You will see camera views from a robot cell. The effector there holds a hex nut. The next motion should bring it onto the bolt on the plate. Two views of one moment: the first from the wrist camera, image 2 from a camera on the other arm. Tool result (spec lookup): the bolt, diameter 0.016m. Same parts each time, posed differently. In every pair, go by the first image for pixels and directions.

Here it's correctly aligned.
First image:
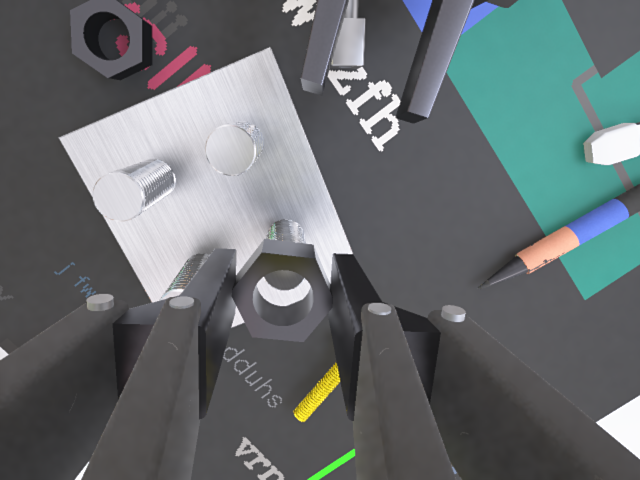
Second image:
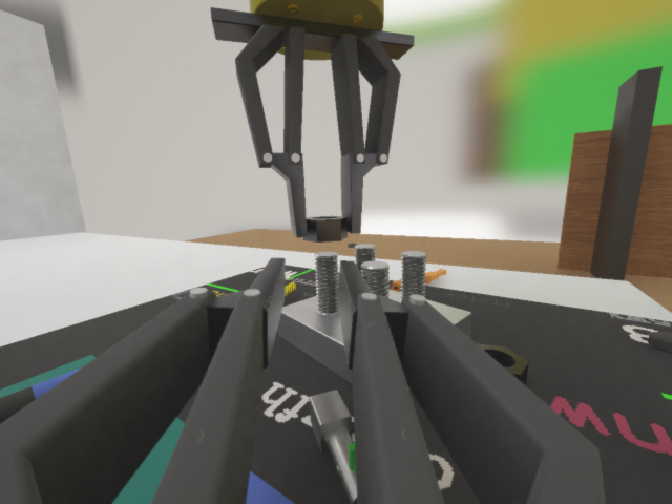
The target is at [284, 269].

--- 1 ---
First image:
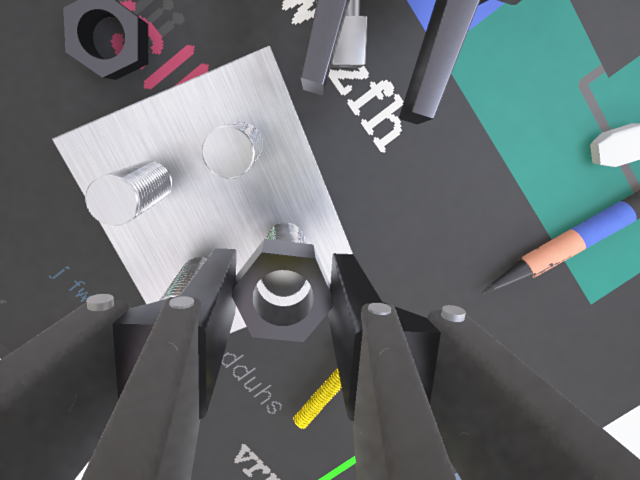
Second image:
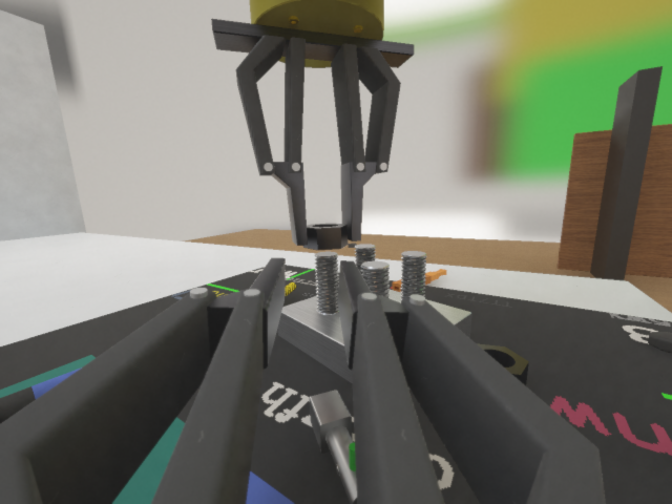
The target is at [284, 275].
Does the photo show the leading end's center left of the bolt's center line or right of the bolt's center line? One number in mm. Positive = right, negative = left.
0.1

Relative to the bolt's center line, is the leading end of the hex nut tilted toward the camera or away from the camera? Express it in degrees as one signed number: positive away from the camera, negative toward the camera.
0

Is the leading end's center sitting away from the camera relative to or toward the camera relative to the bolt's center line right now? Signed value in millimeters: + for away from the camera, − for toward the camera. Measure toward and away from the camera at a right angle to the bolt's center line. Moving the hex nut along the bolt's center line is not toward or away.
-0.2

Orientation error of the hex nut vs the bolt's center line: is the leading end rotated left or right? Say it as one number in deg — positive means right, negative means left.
0

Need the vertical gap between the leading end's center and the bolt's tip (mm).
5.1 mm

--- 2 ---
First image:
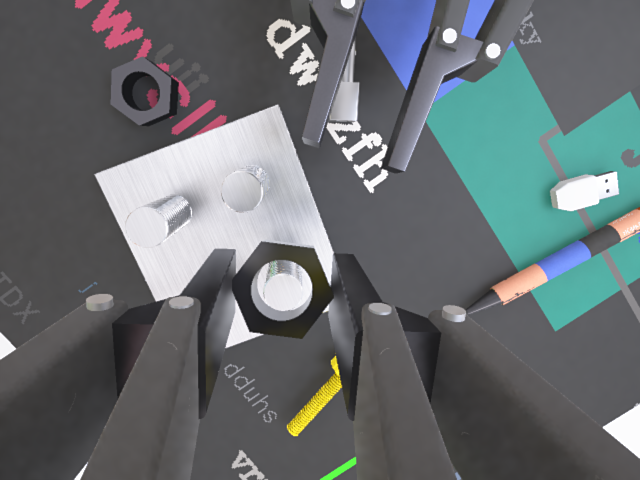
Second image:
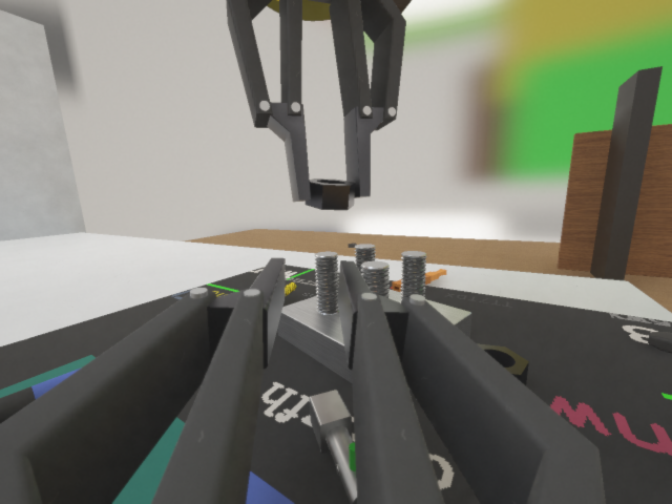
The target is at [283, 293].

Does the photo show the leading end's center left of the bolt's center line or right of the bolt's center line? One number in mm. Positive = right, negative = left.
0.3

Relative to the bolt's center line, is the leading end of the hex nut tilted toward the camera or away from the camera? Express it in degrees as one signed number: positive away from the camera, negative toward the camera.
10

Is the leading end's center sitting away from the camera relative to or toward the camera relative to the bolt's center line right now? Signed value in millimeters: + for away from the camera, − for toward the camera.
-14.4

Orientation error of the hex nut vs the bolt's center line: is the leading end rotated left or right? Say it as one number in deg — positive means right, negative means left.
3

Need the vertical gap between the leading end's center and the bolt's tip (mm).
32.0 mm

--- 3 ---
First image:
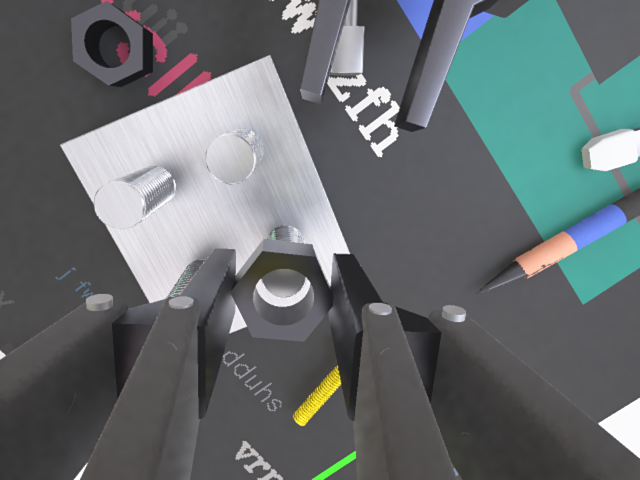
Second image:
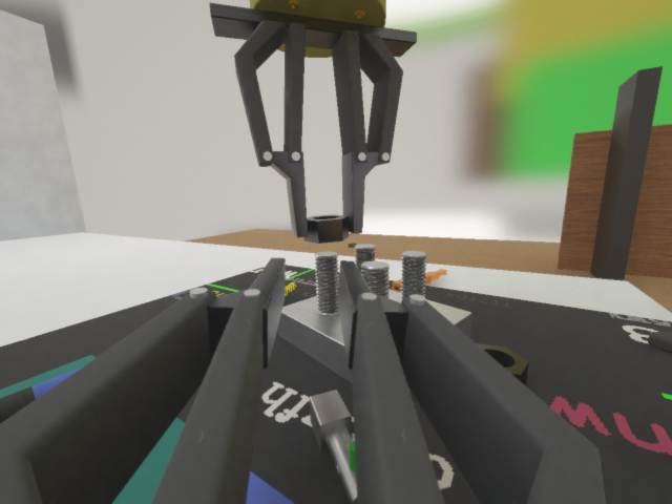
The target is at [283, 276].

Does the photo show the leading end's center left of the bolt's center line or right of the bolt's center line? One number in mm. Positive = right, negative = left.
-0.2

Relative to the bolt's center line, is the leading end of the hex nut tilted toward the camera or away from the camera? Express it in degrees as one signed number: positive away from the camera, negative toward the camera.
2

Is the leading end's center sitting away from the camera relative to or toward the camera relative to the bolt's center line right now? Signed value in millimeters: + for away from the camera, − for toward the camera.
-2.6

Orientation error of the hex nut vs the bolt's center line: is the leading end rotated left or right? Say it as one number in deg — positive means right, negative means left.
-2

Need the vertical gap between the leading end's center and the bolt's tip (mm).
10.4 mm

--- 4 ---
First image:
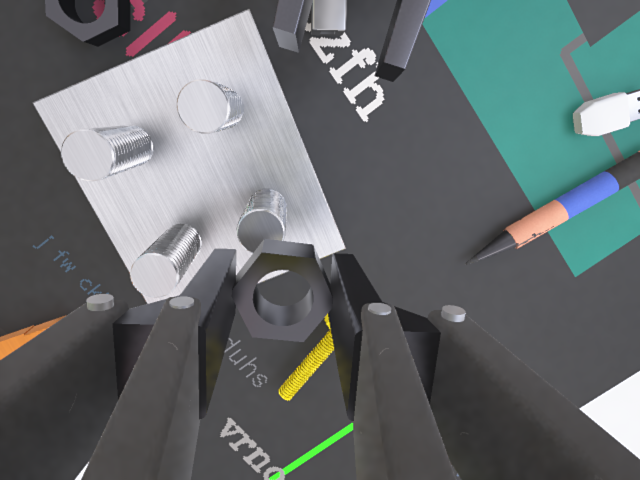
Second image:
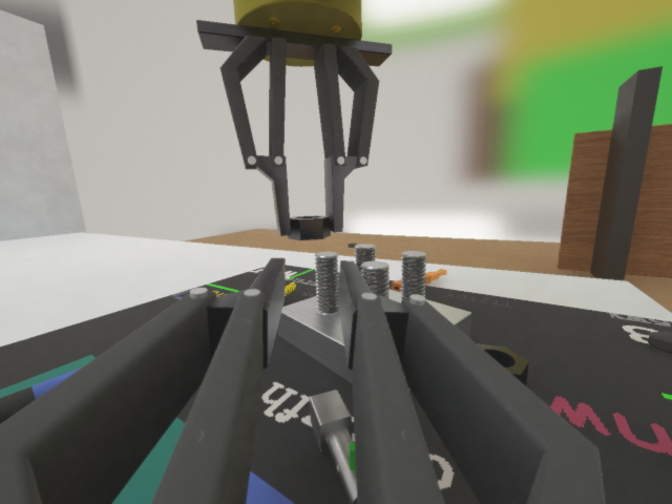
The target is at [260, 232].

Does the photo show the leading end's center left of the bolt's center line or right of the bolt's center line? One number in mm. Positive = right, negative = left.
9.2

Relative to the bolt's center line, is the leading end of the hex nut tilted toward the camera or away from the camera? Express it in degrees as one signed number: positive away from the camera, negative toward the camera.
0

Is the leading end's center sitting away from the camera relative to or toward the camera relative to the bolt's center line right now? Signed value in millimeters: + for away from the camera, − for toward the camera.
11.5

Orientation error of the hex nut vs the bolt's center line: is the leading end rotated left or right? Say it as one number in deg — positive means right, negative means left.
0

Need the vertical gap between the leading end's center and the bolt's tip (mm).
9.9 mm
